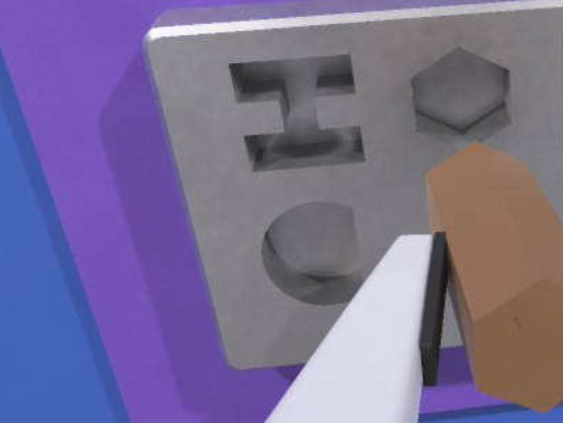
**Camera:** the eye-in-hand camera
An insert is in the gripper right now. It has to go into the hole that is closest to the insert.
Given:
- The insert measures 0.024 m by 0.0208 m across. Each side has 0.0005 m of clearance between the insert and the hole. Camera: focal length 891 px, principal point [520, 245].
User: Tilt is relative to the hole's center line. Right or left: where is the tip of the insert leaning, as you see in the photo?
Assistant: left
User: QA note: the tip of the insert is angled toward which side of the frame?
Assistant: Left
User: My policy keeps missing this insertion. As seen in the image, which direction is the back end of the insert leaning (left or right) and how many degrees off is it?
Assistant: Right, 5.1 degrees
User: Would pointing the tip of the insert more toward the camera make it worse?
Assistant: No
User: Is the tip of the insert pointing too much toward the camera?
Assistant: No
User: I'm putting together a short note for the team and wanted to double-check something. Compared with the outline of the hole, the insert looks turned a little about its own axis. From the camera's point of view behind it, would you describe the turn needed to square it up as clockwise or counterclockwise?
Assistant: Counterclockwise
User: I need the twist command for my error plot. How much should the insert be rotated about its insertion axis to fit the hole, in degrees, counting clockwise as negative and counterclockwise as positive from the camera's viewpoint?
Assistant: 1.8°
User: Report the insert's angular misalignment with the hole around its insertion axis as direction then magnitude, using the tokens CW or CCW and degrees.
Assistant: CW 1.8
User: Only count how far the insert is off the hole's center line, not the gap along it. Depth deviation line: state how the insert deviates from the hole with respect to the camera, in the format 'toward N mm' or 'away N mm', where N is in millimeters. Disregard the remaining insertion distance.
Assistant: away 11.4 mm
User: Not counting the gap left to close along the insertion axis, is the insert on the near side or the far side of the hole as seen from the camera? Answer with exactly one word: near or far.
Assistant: far
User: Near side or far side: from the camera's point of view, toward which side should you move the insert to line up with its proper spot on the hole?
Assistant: Near side
